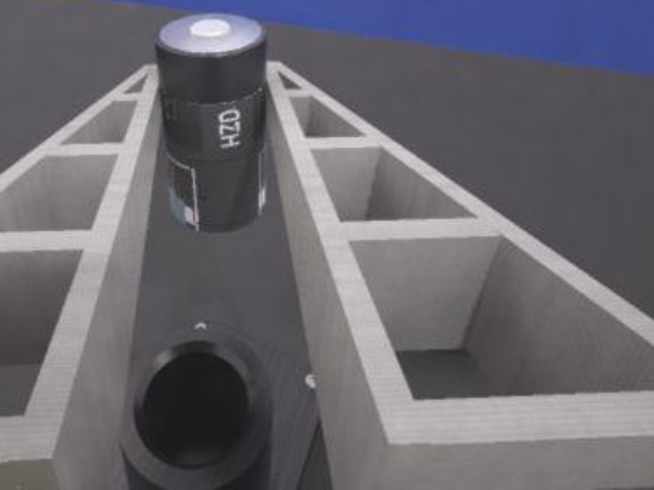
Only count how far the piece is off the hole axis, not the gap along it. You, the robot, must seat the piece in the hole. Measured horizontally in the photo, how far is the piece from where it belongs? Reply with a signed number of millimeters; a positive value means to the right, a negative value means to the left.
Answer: +8.5 mm

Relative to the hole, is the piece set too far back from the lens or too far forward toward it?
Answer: Too far back from the lens, 29.4 mm.

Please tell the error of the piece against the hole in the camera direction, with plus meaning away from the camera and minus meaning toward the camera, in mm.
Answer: +29.4 mm

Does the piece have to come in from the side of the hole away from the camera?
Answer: Yes
